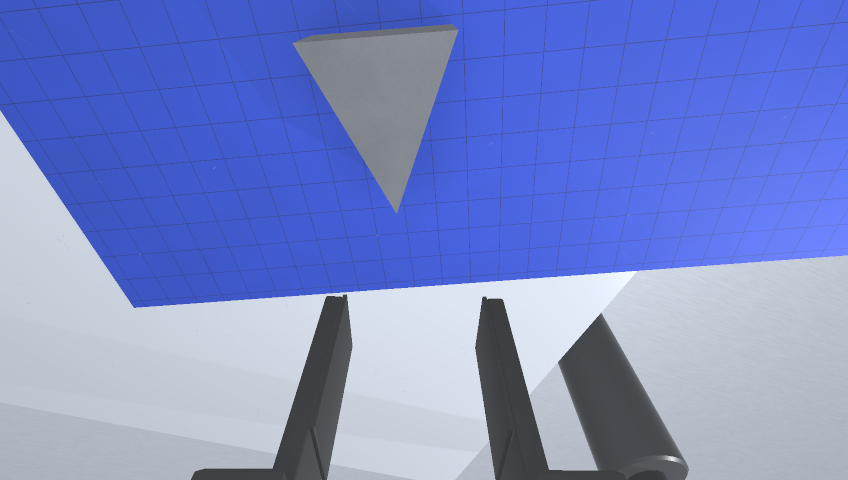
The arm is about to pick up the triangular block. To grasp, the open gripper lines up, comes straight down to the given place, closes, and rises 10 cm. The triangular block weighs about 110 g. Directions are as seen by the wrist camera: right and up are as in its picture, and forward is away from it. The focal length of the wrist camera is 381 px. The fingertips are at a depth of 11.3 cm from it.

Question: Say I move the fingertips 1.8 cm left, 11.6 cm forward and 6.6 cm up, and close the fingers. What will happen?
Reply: It's held firmly, and lifts cleanly.

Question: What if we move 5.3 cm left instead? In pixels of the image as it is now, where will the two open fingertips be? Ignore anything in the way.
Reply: [169, 321] and [299, 323]

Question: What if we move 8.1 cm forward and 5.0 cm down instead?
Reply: [381, 385] and [455, 386]
